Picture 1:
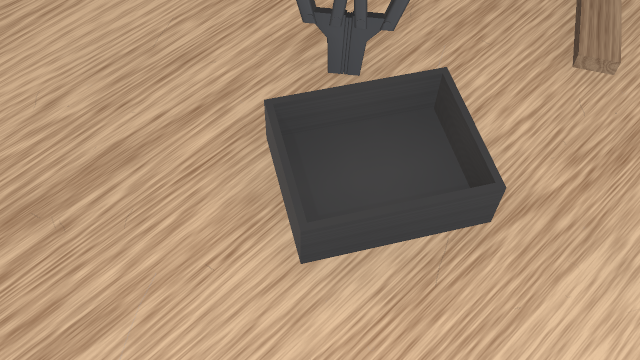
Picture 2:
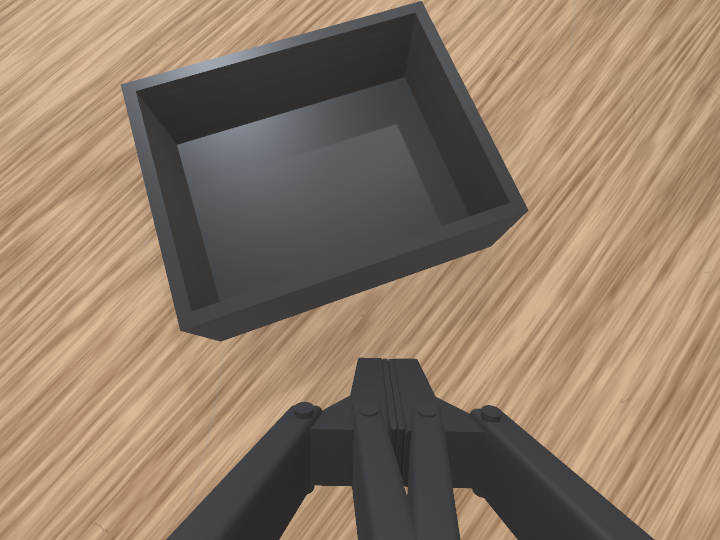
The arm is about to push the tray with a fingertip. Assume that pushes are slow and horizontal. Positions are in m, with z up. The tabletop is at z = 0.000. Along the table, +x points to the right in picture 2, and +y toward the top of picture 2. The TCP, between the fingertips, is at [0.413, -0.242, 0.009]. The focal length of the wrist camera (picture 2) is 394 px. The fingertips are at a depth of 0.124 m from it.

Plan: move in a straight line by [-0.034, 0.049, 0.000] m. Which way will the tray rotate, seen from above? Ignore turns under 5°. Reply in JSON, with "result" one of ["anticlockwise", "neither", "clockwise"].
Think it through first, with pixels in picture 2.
The push goes from [386, 380] to [285, 233].
In picture 2, it goes mostly up.
The center of mass is at [321, 178].
The push's line passes left of the center of mass.
Pushing up, left of the center of mass, turns it clockwise.
Answer: {"result": "clockwise"}
